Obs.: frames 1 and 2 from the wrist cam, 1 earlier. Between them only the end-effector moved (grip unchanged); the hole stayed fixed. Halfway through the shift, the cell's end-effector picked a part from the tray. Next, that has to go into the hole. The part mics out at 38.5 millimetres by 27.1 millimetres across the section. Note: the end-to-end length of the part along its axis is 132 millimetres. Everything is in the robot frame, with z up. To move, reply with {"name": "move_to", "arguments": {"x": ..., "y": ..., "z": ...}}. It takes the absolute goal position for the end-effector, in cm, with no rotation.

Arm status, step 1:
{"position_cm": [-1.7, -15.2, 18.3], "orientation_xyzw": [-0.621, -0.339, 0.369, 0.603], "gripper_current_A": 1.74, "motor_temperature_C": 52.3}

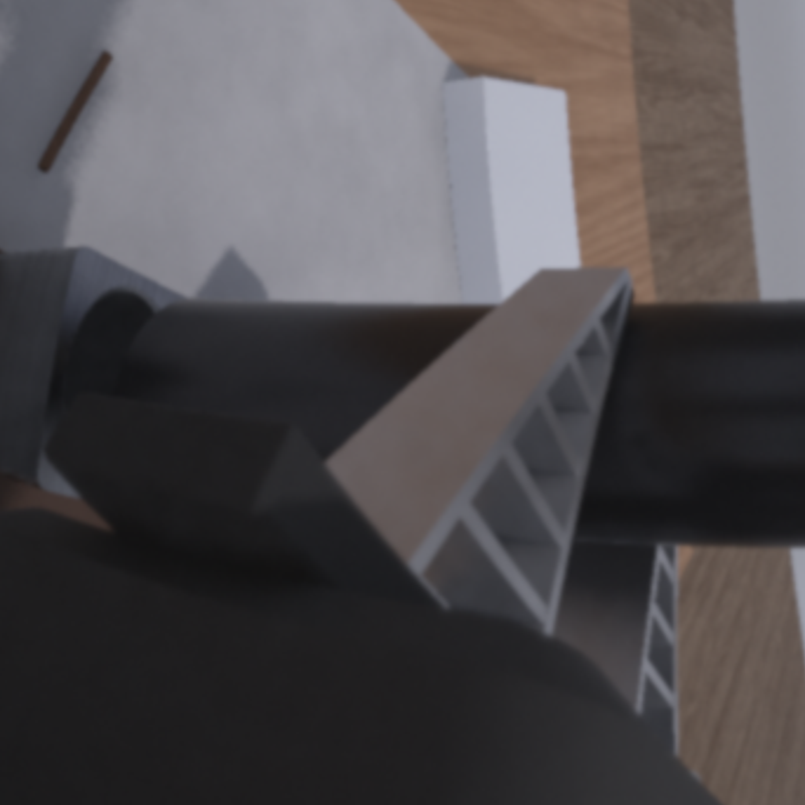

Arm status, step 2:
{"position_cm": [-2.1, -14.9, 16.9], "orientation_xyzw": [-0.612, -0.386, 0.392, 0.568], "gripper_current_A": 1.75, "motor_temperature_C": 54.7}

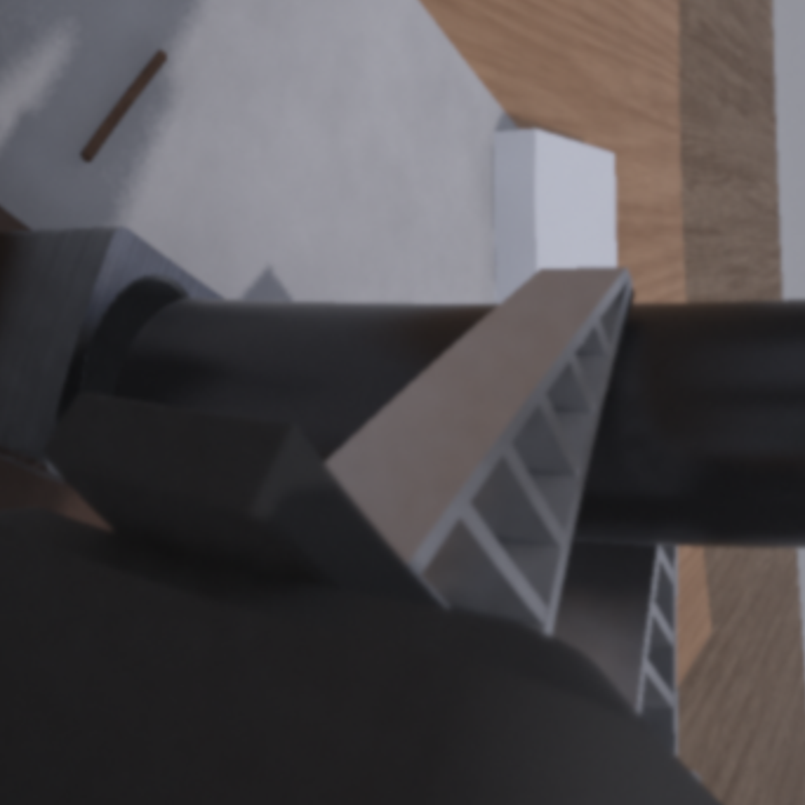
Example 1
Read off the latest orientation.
[-0.612, -0.386, 0.392, 0.568]
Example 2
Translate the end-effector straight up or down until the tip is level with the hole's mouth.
{"name": "move_to", "arguments": {"x": -2.1, "y": -14.9, "z": 15.8}}
